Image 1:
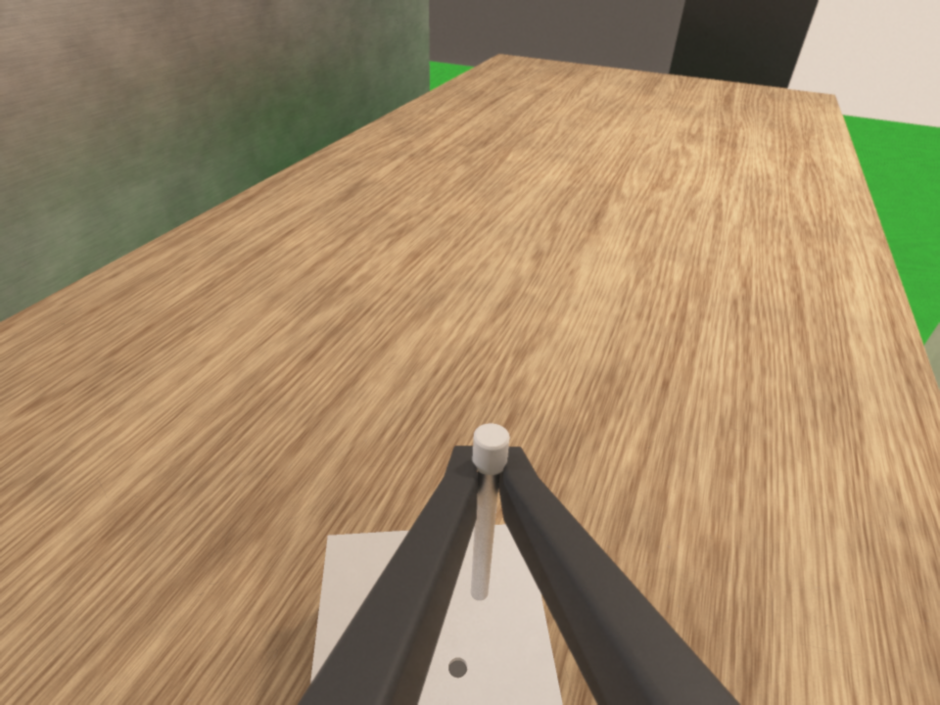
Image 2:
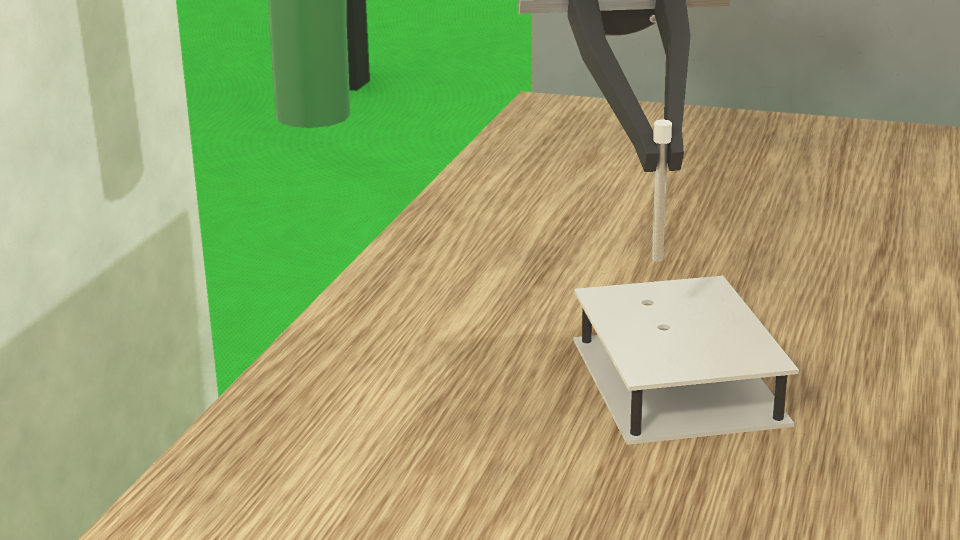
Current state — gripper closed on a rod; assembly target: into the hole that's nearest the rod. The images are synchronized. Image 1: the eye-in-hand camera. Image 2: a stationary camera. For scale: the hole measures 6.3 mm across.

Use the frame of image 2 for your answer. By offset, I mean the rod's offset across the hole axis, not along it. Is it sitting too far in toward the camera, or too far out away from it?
Too far in toward the camera
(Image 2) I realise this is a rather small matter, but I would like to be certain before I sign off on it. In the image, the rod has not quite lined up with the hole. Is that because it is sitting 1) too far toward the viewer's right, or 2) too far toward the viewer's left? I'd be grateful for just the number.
2
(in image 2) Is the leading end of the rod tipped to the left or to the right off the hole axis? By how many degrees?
0°
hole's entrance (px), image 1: (457, 667)
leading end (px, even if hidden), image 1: (479, 593)
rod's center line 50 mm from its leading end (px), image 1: (487, 483)
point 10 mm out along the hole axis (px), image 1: (458, 653)
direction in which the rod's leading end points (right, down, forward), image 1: [-0.03, 0.78, 0.62]
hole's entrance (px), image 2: (663, 327)
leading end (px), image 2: (657, 259)
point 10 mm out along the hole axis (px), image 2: (664, 308)
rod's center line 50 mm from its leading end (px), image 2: (661, 157)
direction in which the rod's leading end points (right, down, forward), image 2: [0.02, 0.91, 0.41]
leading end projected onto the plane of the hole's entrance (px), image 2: (654, 332)
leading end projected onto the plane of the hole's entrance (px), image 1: (474, 651)
